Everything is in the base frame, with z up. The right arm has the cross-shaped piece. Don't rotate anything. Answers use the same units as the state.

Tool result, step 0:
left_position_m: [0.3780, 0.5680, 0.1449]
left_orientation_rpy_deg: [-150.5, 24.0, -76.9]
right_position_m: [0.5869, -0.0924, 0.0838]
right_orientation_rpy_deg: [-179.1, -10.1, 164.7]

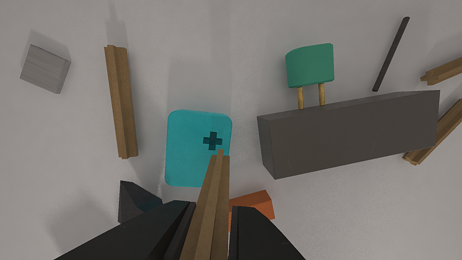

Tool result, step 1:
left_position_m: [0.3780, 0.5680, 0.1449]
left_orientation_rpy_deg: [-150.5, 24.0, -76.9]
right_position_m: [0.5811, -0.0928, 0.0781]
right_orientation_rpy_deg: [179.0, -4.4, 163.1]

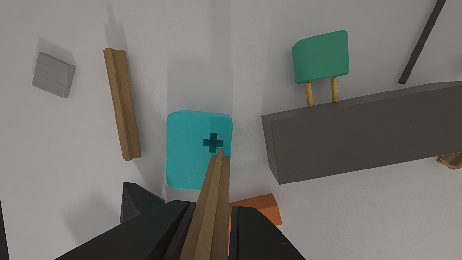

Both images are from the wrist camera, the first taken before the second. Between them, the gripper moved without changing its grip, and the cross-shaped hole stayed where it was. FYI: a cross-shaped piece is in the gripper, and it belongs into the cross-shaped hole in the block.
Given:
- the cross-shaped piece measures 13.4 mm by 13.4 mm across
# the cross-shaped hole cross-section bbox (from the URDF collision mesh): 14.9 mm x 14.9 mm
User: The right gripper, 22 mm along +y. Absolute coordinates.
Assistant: [0.5811, -0.0708, 0.0781]

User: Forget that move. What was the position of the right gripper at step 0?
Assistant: [0.5869, -0.0924, 0.0838]

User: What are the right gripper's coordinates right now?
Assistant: [0.5811, -0.0928, 0.0781]
